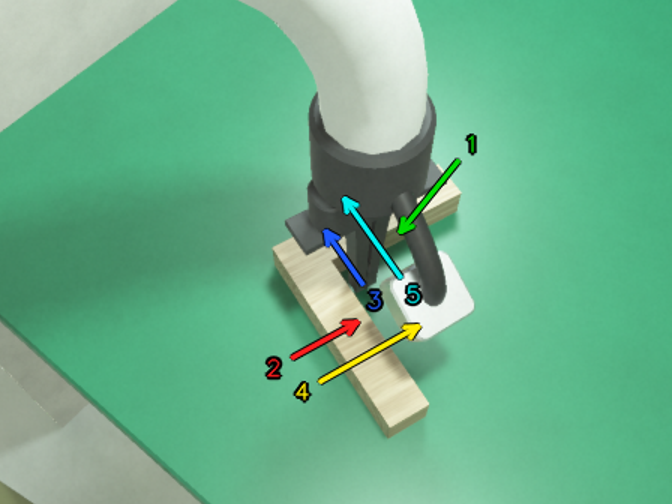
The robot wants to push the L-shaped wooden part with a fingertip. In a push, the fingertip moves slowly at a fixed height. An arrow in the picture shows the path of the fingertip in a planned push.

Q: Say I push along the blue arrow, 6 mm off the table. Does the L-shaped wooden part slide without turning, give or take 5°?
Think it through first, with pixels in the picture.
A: The push goes from [362, 283] to [326, 231].
In the picture, it goes mostly up.
The center of mass is at [363, 281].
The push's line passes through the center of mass.
Pushing up, through the center of mass, slides it with almost no turn.
Answer: Yes
